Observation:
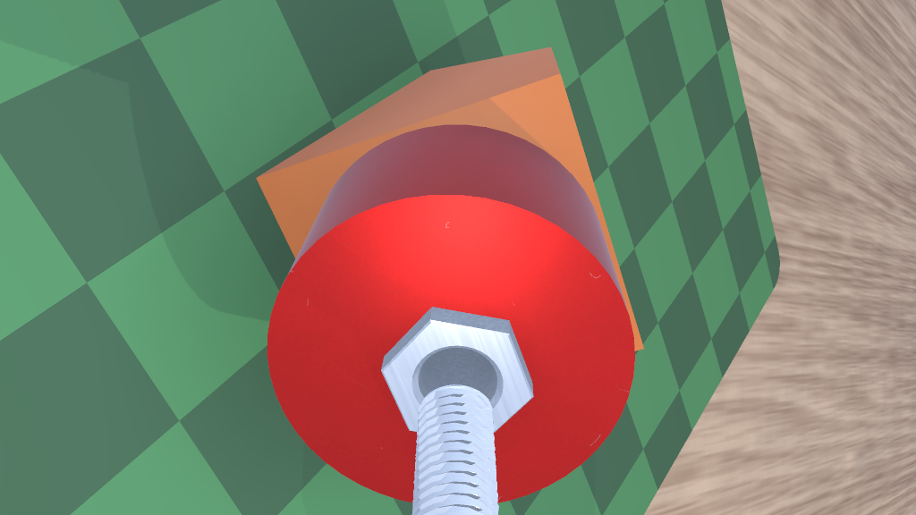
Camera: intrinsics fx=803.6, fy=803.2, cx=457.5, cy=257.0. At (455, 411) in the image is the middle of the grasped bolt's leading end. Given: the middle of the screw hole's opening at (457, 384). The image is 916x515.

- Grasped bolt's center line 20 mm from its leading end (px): (455, 484)
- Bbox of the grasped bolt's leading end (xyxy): [420, 384, 490, 437]
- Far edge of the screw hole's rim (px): (455, 417)
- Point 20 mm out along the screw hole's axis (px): (453, 442)
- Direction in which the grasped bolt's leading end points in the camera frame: [0.00, -0.52, 0.85]
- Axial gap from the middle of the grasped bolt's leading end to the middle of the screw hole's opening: 9.6 mm
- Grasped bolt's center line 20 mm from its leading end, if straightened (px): (451, 476)
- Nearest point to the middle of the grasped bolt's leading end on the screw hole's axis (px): (455, 411)
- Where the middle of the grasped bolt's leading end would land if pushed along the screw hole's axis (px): (457, 385)
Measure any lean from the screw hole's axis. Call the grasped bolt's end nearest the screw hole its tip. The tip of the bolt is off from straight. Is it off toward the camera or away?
toward
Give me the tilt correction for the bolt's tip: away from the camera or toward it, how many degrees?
Away from the camera, 6°
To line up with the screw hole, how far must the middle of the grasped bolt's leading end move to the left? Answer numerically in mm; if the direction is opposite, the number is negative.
0.0
